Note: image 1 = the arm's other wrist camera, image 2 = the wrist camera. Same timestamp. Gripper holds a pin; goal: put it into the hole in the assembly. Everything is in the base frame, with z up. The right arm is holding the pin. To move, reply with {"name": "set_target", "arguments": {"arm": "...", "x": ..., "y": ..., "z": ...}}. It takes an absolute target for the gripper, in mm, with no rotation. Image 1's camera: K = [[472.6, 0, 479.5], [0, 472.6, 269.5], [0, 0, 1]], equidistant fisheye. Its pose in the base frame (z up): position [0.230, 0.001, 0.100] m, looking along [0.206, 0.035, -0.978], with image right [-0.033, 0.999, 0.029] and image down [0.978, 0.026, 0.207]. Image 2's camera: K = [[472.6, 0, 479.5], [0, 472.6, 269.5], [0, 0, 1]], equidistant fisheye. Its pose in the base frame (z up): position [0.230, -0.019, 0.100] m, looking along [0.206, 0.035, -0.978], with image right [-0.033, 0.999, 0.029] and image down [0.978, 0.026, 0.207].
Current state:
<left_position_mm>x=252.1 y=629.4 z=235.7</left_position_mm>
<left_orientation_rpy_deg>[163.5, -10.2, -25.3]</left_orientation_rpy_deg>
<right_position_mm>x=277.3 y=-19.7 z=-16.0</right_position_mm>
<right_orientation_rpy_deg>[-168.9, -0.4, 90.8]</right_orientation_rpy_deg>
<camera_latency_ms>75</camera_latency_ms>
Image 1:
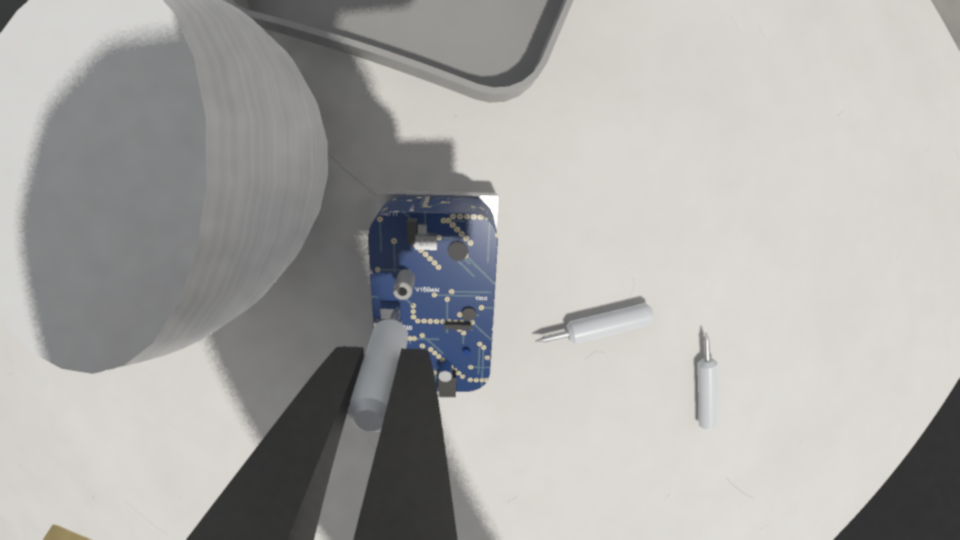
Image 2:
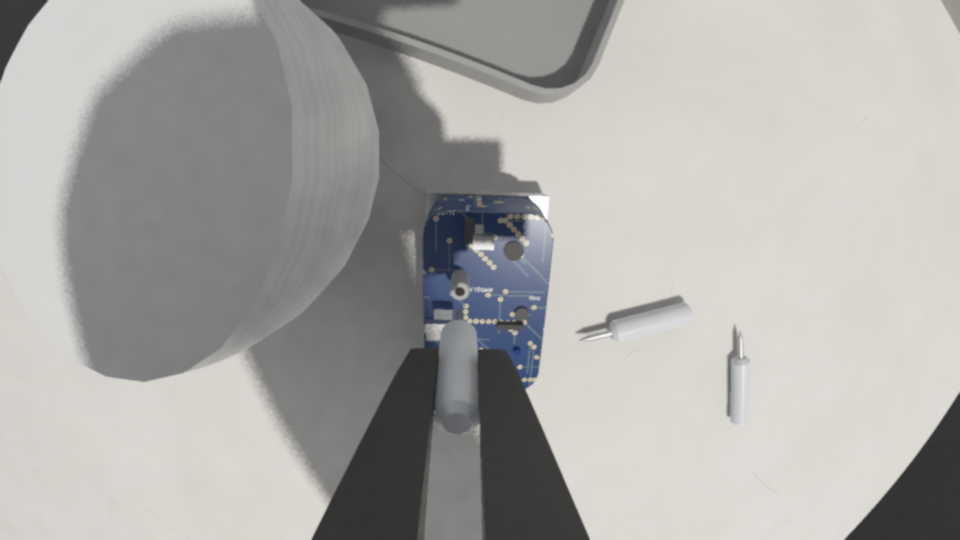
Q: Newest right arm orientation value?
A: [-168.9, -0.4, 90.8]
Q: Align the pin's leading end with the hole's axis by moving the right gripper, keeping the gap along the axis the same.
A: {"name": "set_target", "arguments": {"arm": "right", "x": 277.1, "y": -19.7, "z": -16.0}}
